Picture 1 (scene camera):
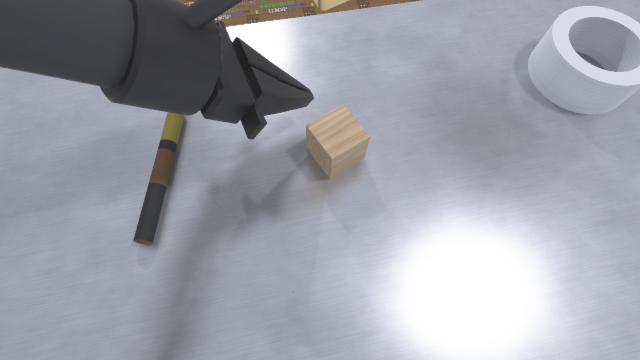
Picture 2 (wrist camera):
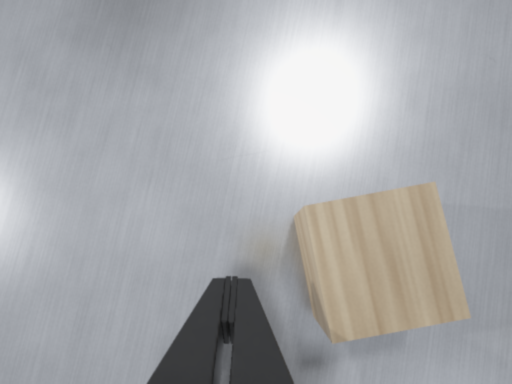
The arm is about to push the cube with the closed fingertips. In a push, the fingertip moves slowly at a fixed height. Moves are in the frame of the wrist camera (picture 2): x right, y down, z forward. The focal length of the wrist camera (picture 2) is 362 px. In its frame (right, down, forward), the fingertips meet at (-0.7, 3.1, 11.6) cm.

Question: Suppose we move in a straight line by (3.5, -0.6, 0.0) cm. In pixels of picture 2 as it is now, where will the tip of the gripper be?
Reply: (340, 268)

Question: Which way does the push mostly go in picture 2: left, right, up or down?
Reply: right

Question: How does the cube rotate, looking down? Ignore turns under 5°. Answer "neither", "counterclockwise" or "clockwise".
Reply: neither
